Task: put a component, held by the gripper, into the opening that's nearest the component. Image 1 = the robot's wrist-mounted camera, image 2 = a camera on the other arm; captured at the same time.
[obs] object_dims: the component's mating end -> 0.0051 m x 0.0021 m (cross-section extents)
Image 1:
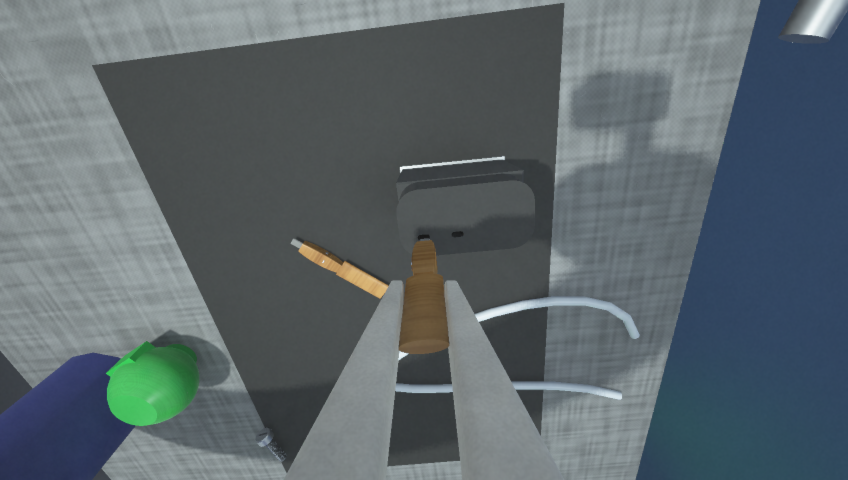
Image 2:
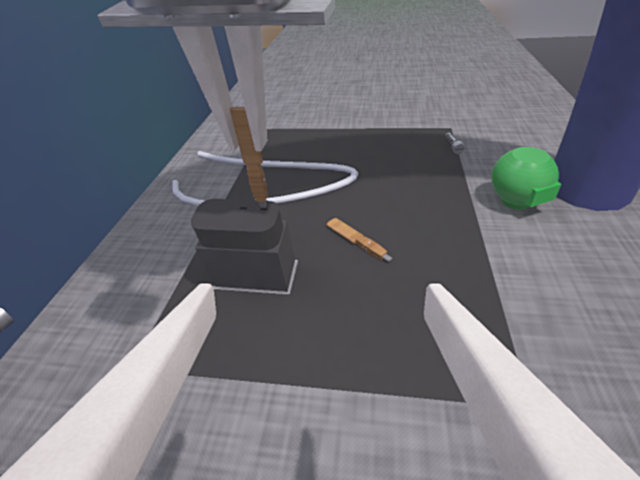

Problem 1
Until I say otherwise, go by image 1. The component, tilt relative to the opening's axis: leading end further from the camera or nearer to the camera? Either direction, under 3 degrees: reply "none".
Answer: none
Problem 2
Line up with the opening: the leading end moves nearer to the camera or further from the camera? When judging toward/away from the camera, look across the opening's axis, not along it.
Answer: nearer
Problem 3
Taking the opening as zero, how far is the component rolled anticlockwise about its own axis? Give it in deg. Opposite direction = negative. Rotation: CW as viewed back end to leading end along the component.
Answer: 0.8
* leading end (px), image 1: (424,240)
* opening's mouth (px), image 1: (423,237)
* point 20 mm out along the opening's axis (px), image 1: (423,253)
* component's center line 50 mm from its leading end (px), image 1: (424,295)
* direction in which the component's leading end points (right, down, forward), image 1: [0.01, -0.37, 0.93]
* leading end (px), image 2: (263,206)
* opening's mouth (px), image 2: (264,208)
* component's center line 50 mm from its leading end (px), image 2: (249,147)
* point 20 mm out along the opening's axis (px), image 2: (258,188)
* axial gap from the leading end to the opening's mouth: 1.2 mm
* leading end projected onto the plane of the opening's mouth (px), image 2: (263,207)
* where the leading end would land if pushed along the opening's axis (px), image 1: (424,239)
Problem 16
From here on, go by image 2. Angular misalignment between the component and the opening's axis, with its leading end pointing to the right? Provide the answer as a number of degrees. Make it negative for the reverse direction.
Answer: -1.2
